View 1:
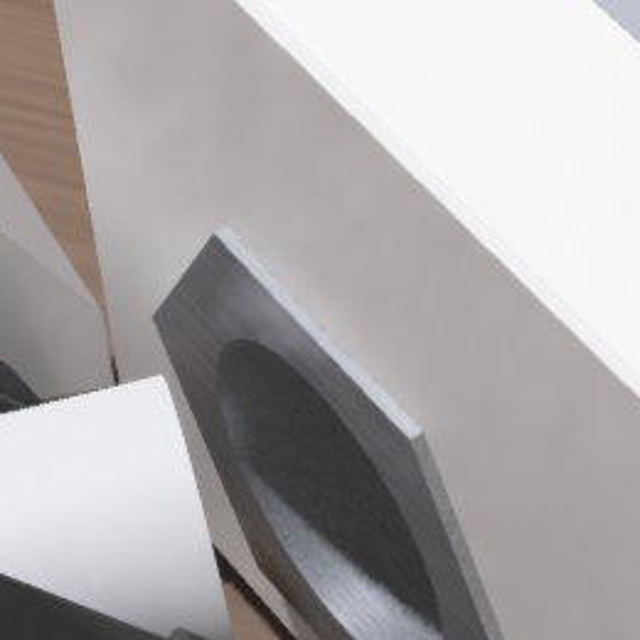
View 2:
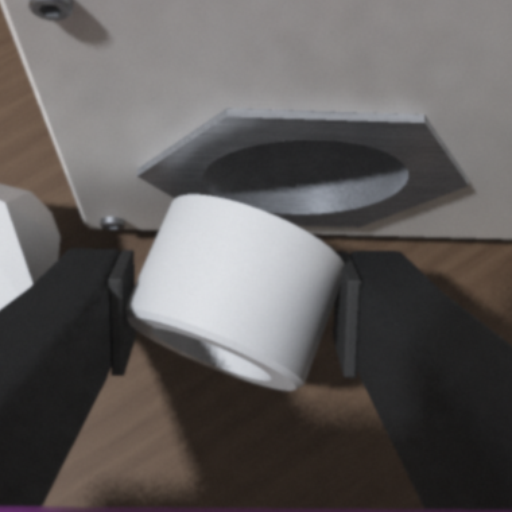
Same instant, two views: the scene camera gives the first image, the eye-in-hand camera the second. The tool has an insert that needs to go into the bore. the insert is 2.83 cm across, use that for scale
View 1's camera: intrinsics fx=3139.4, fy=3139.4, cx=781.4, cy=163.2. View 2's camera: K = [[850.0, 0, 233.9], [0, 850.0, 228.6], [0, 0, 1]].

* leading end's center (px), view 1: (204, 548)
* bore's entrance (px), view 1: (327, 509)
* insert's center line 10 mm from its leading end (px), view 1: (78, 581)
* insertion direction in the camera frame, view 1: [0.76, -0.45, 0.47]
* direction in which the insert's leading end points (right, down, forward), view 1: [0.94, -0.23, 0.24]
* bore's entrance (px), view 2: (304, 181)
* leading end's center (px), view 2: (257, 239)
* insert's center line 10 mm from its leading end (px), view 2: (233, 299)
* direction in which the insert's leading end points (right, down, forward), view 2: [0.37, -0.89, 0.28]
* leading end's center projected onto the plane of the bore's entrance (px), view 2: (257, 193)
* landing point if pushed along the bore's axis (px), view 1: (284, 500)

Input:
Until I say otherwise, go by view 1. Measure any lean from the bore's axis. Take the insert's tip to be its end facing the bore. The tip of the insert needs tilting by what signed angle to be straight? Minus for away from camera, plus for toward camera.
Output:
-13°

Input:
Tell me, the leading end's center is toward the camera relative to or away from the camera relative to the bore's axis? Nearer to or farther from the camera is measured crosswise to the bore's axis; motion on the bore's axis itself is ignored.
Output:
away

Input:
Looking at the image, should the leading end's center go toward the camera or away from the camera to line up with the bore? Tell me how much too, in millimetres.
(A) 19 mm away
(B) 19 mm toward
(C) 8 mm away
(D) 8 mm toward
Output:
D

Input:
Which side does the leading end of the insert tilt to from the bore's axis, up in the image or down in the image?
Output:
down

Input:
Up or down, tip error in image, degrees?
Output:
Down 17°

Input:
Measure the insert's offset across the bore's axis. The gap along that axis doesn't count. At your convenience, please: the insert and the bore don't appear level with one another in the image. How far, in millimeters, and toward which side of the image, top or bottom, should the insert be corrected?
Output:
Toward the bottom, 2 mm

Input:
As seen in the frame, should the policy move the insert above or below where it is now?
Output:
Below
